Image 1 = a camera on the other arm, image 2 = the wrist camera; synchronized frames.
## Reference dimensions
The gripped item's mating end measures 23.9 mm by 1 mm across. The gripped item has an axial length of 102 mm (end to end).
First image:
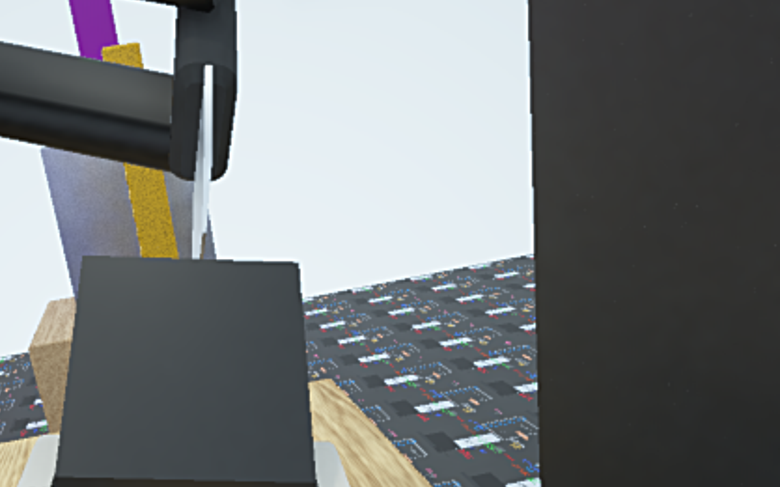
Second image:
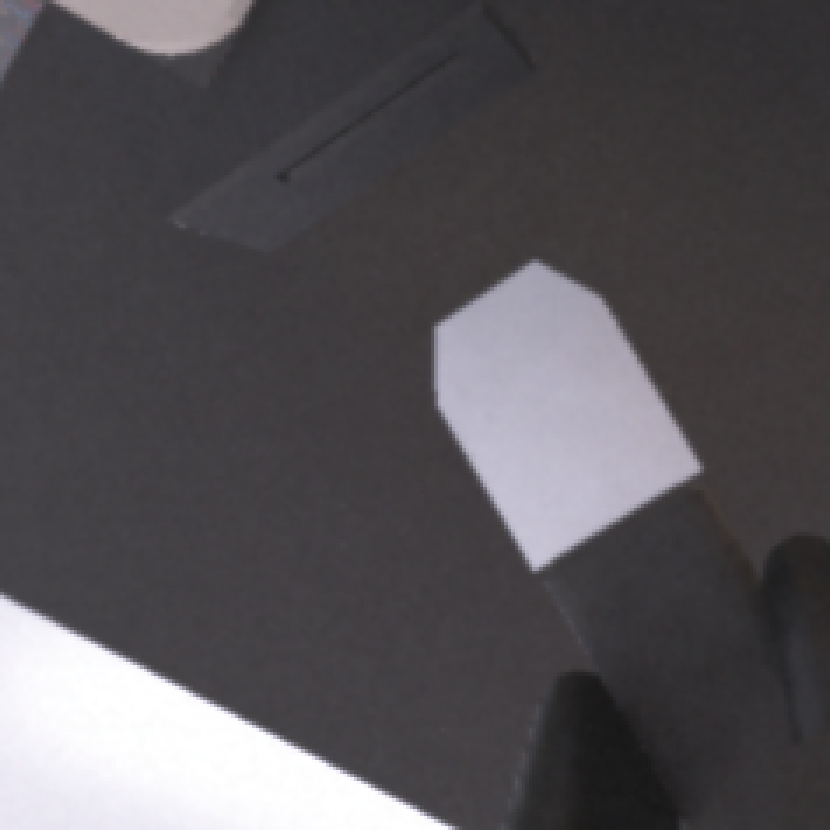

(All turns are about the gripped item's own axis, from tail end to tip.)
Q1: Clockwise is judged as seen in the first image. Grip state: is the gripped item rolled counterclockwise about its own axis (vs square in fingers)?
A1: no
